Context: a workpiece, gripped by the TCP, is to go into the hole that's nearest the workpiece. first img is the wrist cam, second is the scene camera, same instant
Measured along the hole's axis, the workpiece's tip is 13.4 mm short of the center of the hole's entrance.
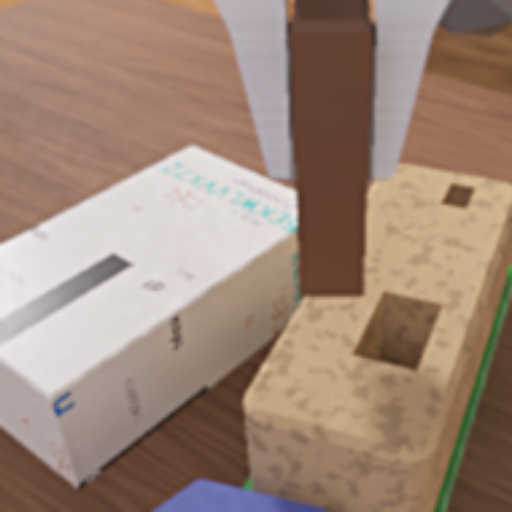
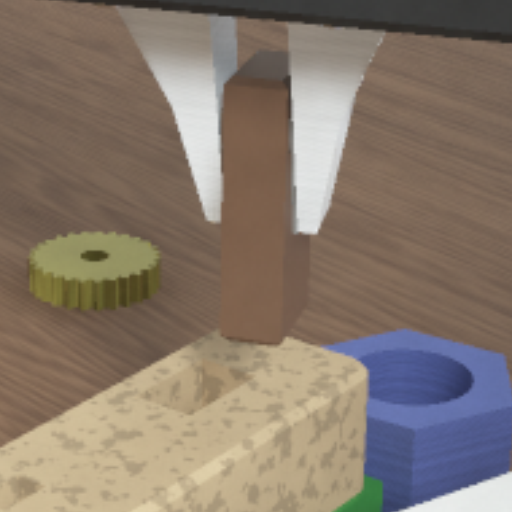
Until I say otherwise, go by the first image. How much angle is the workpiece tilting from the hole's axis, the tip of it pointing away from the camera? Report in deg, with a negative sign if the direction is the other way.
0
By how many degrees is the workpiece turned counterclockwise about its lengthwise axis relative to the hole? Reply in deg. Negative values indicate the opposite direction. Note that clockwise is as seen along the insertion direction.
20
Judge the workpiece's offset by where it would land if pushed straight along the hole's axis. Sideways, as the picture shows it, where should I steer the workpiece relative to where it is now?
Further right
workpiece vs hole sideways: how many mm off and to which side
12.1 mm, left
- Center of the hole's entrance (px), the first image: [399, 328]
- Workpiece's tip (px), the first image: [331, 269]
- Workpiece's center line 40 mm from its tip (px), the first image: [331, 40]
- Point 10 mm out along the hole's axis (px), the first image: [402, 285]
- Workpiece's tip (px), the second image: [264, 325]
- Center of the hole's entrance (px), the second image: [196, 386]
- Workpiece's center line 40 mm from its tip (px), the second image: [269, 99]
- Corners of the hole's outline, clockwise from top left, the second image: [135, 396], [202, 358], [256, 376], [190, 415]
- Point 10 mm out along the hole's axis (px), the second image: [196, 333]
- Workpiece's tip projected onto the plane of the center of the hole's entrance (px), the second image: [263, 396]
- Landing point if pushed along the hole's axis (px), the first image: [332, 328]
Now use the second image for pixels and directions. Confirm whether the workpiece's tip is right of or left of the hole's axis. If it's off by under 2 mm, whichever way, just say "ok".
Right
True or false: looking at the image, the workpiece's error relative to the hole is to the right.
True
